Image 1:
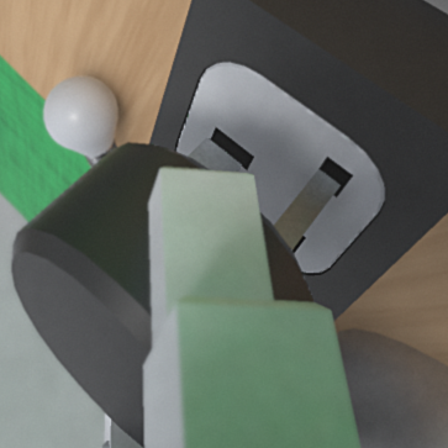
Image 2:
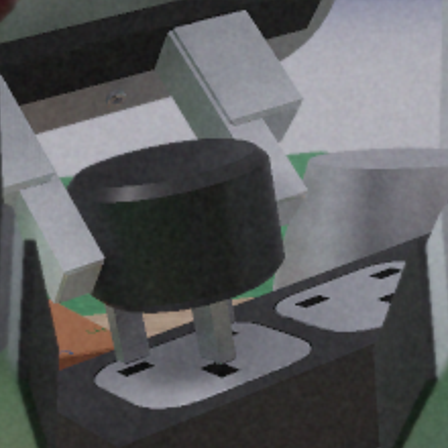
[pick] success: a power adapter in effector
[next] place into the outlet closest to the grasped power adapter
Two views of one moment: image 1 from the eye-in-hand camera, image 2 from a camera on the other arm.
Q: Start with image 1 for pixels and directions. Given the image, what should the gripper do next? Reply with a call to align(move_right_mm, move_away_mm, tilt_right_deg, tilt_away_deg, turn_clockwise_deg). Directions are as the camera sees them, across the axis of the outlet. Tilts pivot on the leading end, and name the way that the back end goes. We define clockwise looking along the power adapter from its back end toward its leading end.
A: align(0.2, 0.0, 0, 0, 0)

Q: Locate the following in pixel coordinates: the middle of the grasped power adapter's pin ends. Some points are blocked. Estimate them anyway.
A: (256,181)

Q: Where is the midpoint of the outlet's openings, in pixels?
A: (264,174)

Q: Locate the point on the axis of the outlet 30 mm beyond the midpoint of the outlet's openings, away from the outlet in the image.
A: (160,293)

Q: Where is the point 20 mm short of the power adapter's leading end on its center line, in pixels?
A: (188,258)

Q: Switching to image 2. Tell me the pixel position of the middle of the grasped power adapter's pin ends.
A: (199,351)

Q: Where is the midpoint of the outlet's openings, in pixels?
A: (201,361)

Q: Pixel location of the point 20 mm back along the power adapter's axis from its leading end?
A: (182,261)

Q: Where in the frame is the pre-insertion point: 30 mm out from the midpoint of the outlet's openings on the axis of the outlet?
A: (175,225)

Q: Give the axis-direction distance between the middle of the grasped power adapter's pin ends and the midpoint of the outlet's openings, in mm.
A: 2.4

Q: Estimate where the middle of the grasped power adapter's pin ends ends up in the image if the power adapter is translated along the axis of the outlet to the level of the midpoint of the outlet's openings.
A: (201,361)

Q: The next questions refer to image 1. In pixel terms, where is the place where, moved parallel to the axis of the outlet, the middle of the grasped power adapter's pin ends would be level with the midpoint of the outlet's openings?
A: (263,173)
